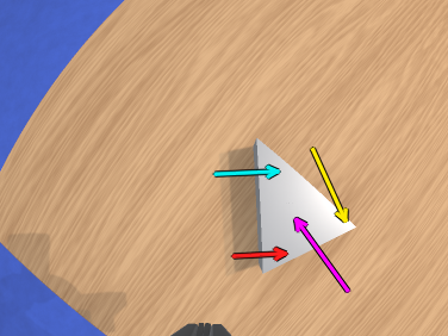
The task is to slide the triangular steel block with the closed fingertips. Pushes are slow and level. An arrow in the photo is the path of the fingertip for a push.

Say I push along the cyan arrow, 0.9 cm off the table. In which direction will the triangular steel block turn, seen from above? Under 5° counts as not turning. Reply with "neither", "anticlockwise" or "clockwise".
clockwise
